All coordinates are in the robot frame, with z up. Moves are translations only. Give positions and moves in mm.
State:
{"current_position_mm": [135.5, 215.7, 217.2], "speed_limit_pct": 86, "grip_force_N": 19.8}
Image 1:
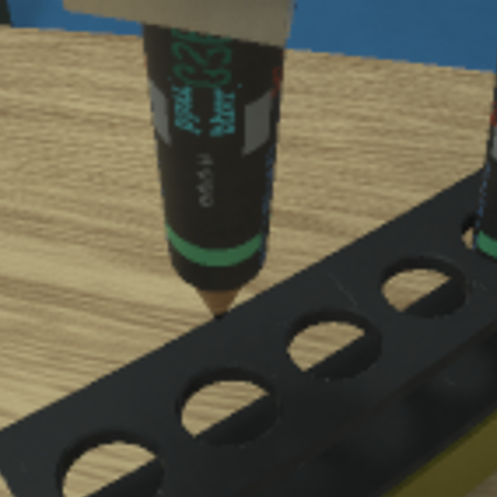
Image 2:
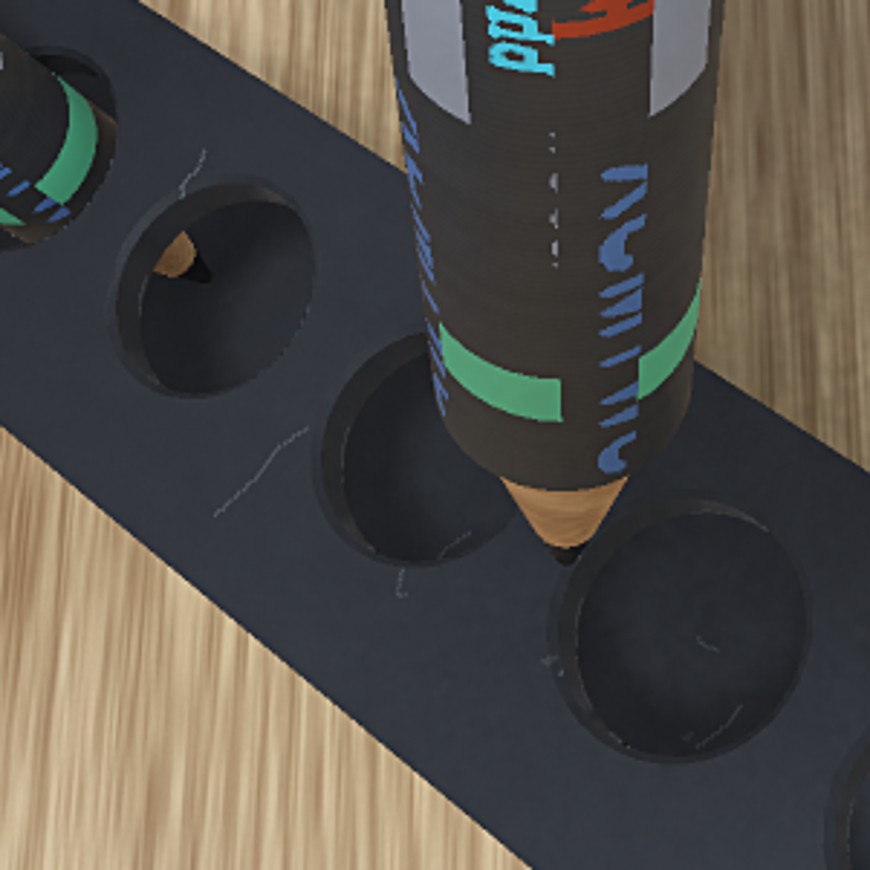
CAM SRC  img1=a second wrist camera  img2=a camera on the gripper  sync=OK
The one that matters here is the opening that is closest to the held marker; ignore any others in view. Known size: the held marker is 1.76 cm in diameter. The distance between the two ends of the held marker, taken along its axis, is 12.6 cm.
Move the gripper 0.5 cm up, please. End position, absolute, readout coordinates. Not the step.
[135.5, 215.7, 222.2]
